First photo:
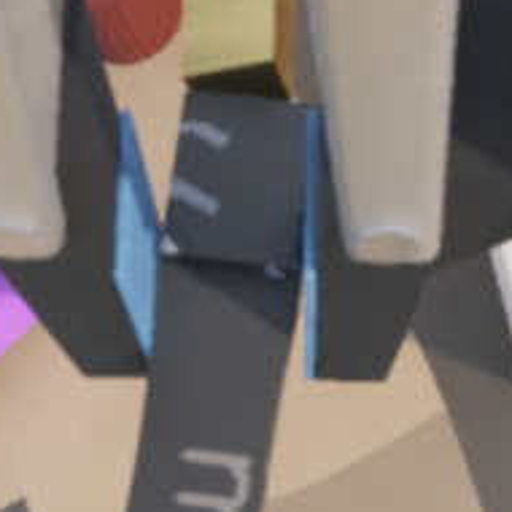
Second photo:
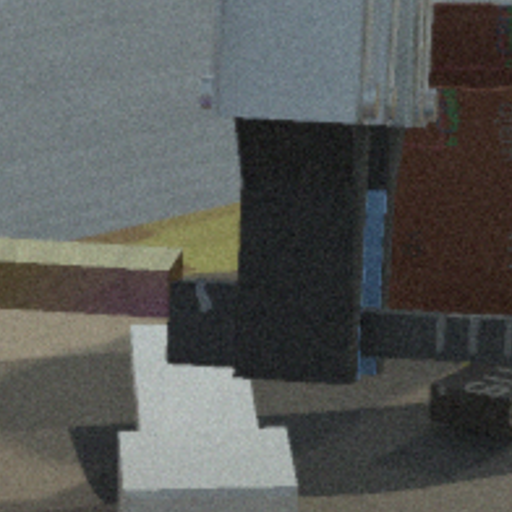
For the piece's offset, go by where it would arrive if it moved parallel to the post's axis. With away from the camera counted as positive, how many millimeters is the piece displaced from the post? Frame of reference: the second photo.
1.7 mm
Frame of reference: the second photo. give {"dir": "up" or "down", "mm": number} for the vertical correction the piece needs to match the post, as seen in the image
{"dir": "up", "mm": 4.8}
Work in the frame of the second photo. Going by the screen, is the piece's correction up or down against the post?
The correction is up on the screen.
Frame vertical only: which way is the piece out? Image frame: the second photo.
Toward the bottom
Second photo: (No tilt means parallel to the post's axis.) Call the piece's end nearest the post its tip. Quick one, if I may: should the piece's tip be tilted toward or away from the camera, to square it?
Toward
